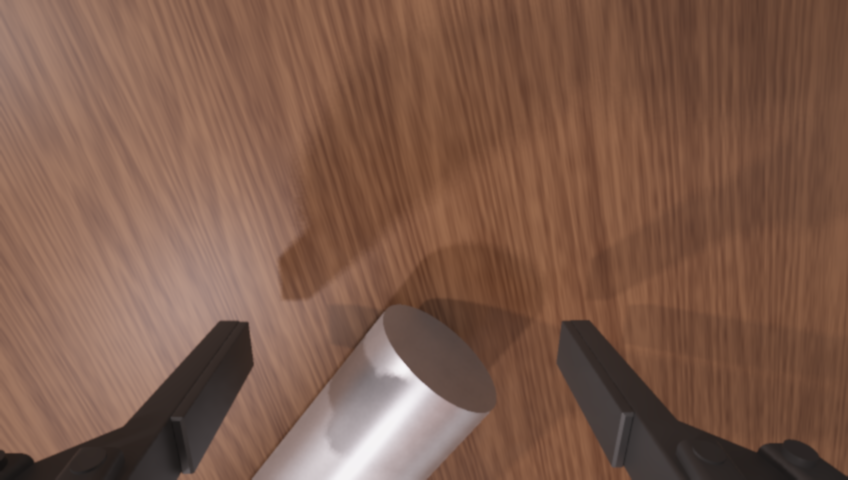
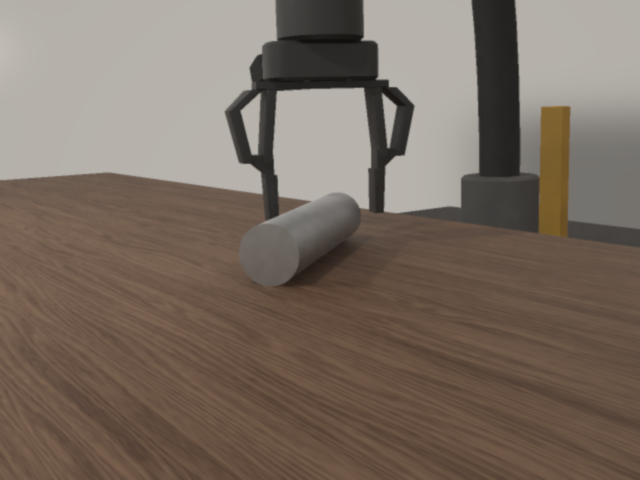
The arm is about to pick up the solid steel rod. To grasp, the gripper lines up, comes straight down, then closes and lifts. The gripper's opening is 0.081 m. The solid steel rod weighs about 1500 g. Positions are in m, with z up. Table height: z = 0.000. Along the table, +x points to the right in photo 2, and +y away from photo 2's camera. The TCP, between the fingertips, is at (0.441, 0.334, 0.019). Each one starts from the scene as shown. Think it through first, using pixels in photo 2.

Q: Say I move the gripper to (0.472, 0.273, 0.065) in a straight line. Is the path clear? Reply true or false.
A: Path of the gripper's tip: (325, 216) to (368, 162)
Height above the table: 0.019 m to 0.065 m
Nothing is in the way.
Answer: true

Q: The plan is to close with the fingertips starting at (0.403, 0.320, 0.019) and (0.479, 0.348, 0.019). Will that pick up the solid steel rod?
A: Open fingertips: (277, 220) and (372, 212)
Their height above the table: 0.019 m
Way in: clear.
The fingers overlap it by 0.019 m from their tips.
They meet a corner or a slope.
That's too steep for friction to hold.
Answer: No
